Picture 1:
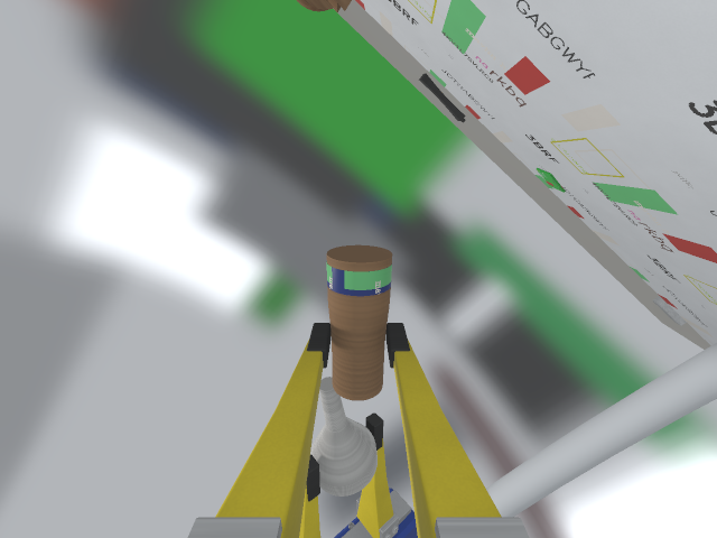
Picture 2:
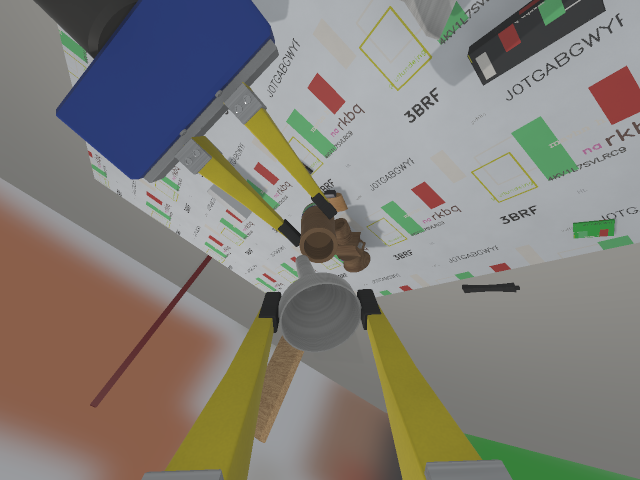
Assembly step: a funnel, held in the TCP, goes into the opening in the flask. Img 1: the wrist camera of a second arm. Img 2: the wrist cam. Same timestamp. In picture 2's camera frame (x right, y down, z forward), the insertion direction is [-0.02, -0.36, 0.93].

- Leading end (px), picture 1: (327, 383)
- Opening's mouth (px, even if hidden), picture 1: (357, 383)
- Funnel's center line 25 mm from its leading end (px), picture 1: (334, 415)
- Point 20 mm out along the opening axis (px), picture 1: (357, 412)
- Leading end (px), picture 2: (302, 261)
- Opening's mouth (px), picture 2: (318, 246)
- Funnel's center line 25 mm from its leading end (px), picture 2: (307, 278)
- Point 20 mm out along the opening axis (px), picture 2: (319, 258)
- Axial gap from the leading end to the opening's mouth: 1.1 mm
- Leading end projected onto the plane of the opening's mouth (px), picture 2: (302, 260)
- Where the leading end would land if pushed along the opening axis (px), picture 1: (327, 382)
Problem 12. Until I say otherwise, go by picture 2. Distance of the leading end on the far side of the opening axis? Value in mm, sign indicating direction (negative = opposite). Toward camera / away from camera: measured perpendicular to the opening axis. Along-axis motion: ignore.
11.7
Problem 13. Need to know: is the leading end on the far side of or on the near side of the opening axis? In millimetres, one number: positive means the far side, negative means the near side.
11.7
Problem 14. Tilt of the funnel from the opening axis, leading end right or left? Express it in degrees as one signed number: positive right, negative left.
-11
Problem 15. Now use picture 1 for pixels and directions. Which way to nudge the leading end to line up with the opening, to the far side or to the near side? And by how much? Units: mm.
1.4 mm to the near side
